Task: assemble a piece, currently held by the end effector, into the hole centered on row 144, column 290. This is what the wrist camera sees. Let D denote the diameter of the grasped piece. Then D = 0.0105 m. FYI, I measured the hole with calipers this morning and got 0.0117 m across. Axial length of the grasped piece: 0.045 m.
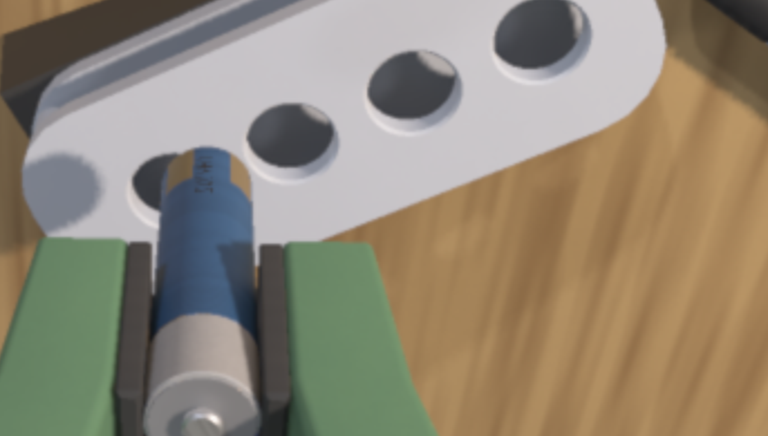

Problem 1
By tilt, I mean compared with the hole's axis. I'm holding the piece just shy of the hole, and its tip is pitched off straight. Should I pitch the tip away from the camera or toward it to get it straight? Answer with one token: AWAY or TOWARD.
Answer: TOWARD
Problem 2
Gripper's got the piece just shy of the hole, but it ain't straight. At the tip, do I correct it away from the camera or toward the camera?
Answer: Toward
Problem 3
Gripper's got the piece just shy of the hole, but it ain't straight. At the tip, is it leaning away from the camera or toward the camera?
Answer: Away
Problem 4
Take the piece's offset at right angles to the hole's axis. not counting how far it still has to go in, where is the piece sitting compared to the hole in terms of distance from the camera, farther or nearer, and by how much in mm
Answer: nearer, 5 mm
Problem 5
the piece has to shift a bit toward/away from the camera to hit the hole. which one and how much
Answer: away, 5 mm
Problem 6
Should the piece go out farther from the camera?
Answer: Yes
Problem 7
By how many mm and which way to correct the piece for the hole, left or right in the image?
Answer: 11 mm right
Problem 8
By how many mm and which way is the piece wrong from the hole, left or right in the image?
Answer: 11 mm left
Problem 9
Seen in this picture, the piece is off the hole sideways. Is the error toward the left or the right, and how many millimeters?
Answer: Toward the left, 11 mm
